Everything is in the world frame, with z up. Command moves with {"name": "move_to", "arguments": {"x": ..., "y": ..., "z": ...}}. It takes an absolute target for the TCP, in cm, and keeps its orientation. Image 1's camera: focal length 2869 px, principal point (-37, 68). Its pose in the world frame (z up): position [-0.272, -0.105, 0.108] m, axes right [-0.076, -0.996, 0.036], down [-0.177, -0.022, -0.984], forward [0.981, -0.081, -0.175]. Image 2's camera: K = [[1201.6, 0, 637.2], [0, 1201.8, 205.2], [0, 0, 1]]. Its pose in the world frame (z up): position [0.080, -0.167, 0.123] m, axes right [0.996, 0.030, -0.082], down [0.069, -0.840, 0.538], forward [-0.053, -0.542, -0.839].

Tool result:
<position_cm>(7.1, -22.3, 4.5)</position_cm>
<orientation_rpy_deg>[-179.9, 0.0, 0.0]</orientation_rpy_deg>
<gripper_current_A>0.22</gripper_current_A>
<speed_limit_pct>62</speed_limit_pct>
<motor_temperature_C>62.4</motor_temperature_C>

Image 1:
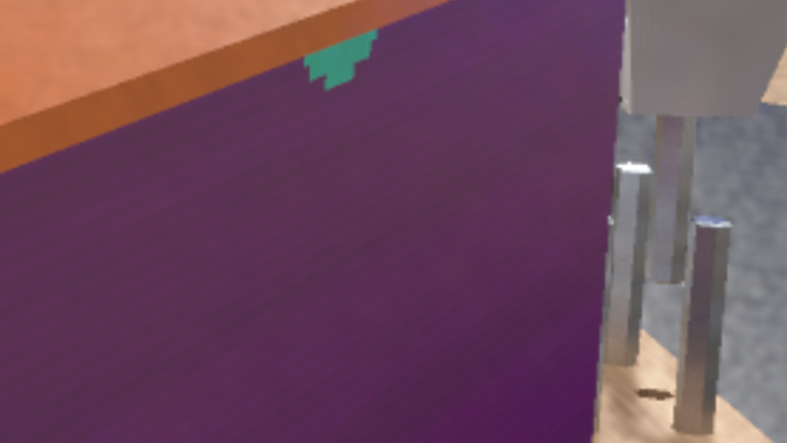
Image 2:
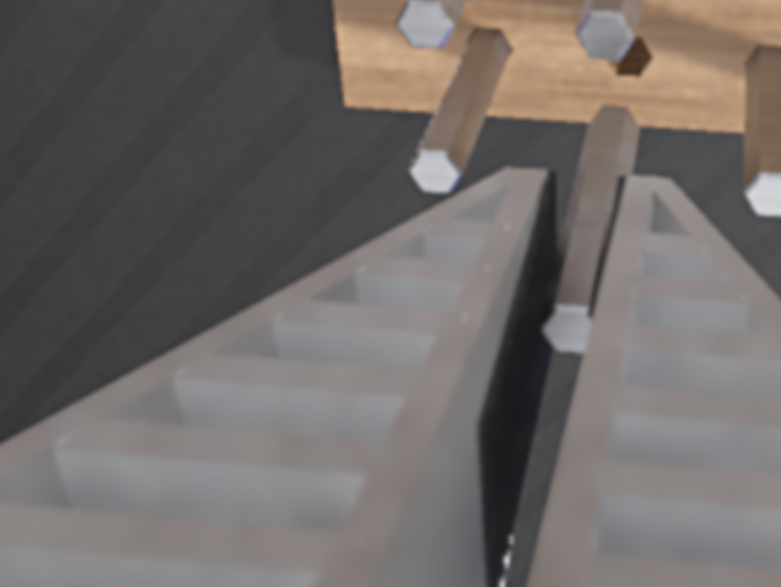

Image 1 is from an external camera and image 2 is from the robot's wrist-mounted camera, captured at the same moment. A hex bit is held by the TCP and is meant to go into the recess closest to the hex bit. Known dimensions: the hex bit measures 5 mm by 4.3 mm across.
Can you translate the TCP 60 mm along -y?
{"name": "move_to", "arguments": {"x": 7.1, "y": -28.3, "z": 4.5}}
